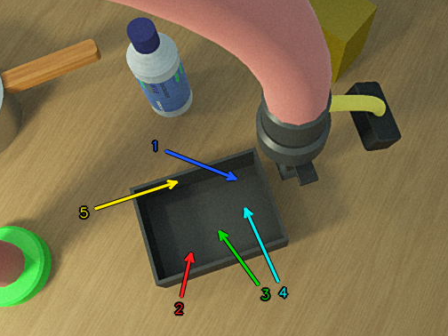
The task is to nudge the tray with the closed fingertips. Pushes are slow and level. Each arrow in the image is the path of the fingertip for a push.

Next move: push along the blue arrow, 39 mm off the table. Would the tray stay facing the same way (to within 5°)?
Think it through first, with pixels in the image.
The push goes from [166, 151] to [235, 178].
In the image, it goes mostly right.
The center of mass is at [211, 219]. Projected to the push's height, it's at [208, 215].
The push's line passes above the center of mass.
Pushing right, above the center of mass, turns it clockwise.
Answer: No.
